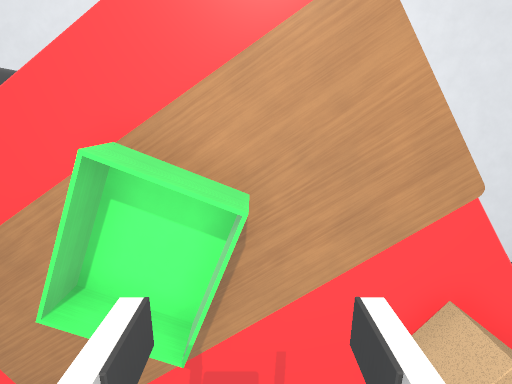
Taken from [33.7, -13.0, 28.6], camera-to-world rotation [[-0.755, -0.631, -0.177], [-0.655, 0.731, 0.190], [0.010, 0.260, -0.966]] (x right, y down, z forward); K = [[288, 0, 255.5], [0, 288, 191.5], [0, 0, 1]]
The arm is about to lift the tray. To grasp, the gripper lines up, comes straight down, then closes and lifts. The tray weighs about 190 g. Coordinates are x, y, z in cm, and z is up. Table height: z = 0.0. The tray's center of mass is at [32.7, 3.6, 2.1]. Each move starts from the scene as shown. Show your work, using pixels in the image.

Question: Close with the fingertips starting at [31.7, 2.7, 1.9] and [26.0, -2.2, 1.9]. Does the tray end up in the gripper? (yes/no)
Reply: Open fingertips: [165, 249] and [240, 249]
Their height above the table: 1.9 cm
Way in: clear.
The fingers overlap it by 4.0 cm from their tips.
Width at the pads: 1.1 cm
Once gripped, the pads press on it head-on.
Weight: about 190 g
Center of mass: [151, 250], 7.5 cm horizontally from the middle of where it's gripped
The pads can hold that.
Answer: yes

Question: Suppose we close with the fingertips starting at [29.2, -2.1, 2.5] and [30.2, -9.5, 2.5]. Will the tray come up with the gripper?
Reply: Open fingertips: [213, 233] and [256, 170]
Their height above the table: 2.5 cm
Way in: clear.
The fingers overlap it by 3.4 cm from their tips.
Width at the pads: 0.7 cm
Once gripped, the pads press on it head-on.
Weight: about 190 g
Center of mass: [151, 250], 10.2 cm horizontally from the middle of where it's gripped
The pads can hold that.
Answer: Yes

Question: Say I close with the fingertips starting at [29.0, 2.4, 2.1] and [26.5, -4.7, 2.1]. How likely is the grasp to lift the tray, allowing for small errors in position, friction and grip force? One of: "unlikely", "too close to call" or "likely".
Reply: Open fingertips: [188, 264] and [252, 229]
Their height above the table: 2.1 cm
Way in: clear.
The fingers overlap it by 3.8 cm from their tips.
Width at the pads: 3.1 cm
Once gripped, the pads press on it head-on.
Weight: about 190 g
Center of mass: [151, 250], 7.9 cm horizontally from the middle of where it's gripped
The pads can hold that.
Answer: likely
